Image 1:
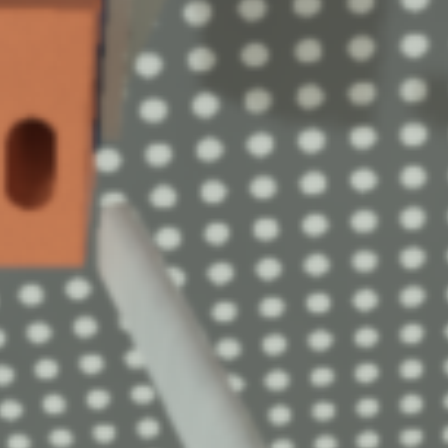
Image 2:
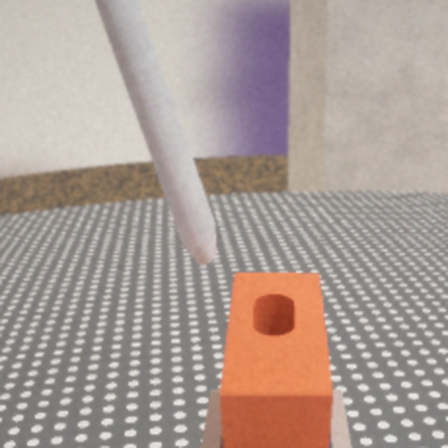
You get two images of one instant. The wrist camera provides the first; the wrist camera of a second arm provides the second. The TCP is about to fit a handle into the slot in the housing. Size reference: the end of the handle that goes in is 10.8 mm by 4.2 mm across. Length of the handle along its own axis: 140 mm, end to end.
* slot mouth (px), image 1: [30, 164]
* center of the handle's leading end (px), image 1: [109, 226]
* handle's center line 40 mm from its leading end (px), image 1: [199, 399]
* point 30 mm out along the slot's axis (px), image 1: [7, 263]
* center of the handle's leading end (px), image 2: [207, 256]
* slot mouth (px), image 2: [274, 313]
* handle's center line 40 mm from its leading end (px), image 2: [125, 22]
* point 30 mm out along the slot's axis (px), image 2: [274, 132]
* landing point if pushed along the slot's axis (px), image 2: [210, 298]
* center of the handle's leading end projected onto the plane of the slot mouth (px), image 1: [112, 202]

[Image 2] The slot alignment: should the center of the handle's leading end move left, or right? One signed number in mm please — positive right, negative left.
10

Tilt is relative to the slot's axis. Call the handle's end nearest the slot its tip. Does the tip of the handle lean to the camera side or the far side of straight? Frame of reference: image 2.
It leans to the camera side, by 5°.

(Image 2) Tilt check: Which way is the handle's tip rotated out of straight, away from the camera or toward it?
The tip is rotated 5° toward the camera.

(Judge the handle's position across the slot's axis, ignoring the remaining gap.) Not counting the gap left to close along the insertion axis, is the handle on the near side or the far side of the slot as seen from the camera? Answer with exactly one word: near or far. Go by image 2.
far

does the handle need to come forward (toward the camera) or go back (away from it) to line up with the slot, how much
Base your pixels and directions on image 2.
forward, 6 mm

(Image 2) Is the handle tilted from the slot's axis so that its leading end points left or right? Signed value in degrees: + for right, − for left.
16

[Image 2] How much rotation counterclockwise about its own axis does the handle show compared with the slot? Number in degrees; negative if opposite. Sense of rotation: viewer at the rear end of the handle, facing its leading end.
-2

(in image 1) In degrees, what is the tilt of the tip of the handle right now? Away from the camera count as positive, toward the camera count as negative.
-2°

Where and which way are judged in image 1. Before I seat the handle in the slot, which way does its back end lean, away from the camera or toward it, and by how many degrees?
Away from the camera, by 2 degrees.
